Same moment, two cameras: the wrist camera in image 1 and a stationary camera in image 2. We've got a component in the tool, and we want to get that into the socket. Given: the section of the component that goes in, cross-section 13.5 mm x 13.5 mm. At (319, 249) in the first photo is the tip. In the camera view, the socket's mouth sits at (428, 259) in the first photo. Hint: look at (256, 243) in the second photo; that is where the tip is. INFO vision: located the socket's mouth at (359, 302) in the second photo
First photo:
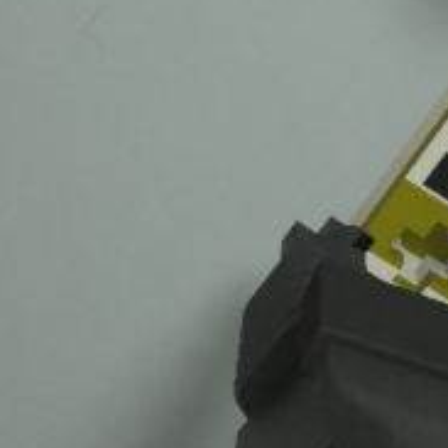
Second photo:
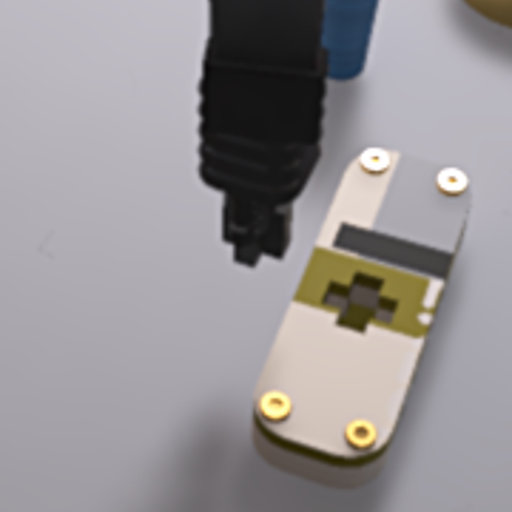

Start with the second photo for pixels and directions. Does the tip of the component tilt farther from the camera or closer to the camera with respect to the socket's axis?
Closer
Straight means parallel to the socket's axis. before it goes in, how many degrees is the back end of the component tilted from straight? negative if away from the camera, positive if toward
-2°
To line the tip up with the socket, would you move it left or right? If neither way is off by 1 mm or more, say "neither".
Right
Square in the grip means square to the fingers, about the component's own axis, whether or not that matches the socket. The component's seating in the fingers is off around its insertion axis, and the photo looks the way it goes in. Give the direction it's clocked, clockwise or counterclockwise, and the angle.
clockwise, 14°
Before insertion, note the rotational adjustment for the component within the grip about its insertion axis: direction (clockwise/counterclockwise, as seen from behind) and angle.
Counterclockwise, 14°
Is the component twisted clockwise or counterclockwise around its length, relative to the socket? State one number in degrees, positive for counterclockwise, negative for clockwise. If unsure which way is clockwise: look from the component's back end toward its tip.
-3
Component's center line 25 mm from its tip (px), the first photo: (319, 312)
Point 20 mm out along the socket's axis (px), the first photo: (435, 309)
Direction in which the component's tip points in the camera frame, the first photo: [0.00, -0.54, 0.84]
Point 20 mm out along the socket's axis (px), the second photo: (369, 245)
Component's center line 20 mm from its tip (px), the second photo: (259, 179)
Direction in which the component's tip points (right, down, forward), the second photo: [0.06, 0.63, 0.77]
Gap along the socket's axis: 14.7 mm
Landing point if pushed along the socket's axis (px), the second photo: (253, 284)
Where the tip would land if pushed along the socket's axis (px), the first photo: (320, 215)
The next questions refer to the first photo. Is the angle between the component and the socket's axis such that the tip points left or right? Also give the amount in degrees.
0°
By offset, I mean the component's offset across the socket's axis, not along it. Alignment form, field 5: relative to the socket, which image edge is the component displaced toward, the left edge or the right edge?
Left edge
